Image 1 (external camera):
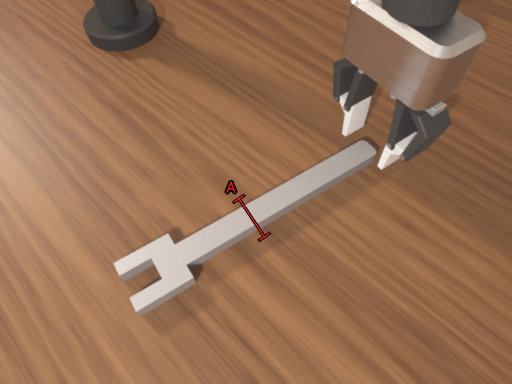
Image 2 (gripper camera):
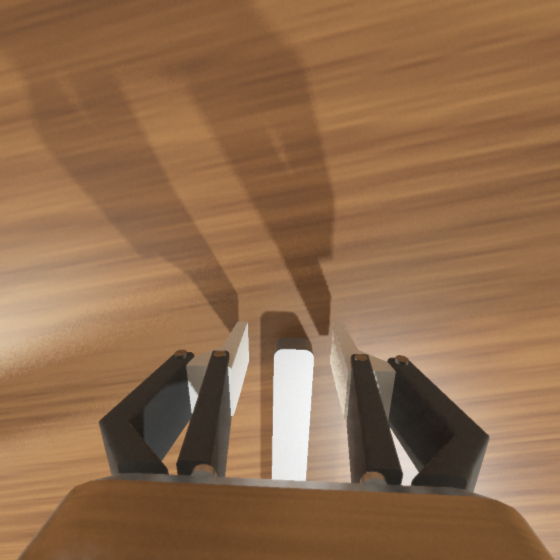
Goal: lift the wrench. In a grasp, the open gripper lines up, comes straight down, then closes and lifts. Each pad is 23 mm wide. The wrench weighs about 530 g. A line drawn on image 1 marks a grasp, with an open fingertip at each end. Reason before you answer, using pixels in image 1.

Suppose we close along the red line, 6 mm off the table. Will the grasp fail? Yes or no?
Open fingertips: [238, 198] and [264, 236]
Way in: clear.
The fingers overlap it by 6 mm from their tips.
Width at the pads: 20 mm
Once gripped, the pads press on it head-on.
Weight: about 530 g
Center of mass: [249, 218], 2 mm horizontally from the middle of where it's gripped
The pads can hold that.
Answer: No
